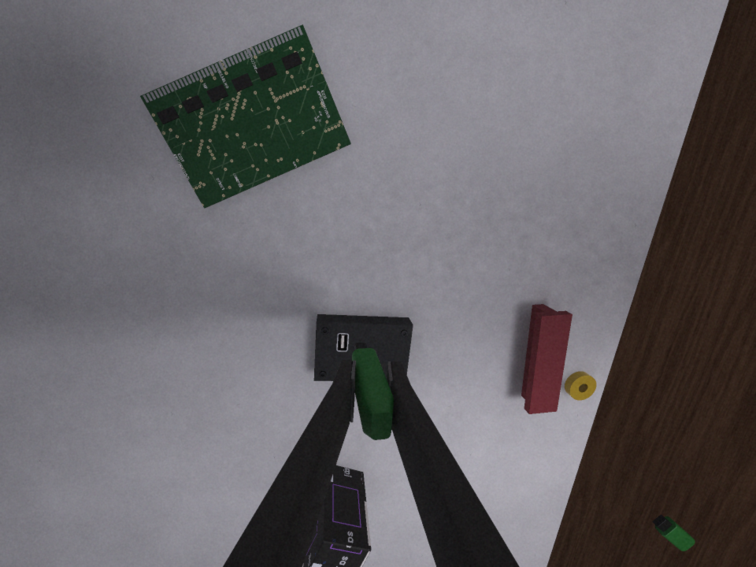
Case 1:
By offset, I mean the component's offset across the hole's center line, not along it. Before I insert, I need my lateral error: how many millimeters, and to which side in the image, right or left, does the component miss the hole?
9.0 mm, right

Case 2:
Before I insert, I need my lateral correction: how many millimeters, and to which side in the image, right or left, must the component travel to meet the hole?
9.0 mm, left

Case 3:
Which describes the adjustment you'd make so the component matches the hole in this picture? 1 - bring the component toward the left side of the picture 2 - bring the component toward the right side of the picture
1

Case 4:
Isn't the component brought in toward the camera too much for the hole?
Yes

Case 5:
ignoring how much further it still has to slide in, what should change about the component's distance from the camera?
make it farther

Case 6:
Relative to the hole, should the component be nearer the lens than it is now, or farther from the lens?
Farther

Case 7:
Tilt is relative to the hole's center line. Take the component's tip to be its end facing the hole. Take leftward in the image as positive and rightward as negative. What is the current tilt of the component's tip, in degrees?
4°

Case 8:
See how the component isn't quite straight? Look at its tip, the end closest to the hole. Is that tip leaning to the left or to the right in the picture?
Left
